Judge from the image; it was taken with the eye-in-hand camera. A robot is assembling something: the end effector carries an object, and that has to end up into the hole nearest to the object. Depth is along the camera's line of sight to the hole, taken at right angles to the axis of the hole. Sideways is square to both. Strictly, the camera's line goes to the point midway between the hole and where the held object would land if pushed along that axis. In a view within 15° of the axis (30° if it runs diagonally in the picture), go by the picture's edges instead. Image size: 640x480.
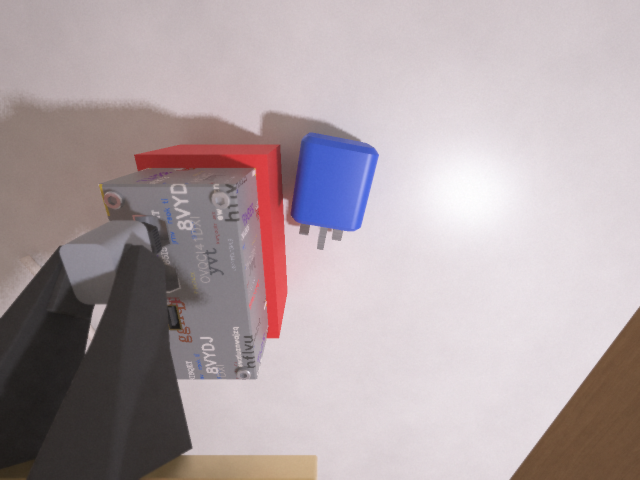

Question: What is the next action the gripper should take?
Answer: It's lined up and straight, so guide it straight in.
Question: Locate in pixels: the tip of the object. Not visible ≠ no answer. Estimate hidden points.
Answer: (145, 238)
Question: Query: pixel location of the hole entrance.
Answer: (153, 232)
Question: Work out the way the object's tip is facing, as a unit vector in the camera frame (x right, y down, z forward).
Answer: [0.00, -0.39, 0.92]
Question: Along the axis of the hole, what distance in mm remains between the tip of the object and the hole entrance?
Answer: 5.6 mm
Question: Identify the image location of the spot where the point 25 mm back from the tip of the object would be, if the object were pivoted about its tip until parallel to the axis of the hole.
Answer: (99, 270)
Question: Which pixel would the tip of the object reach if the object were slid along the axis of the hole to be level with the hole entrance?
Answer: (153, 232)
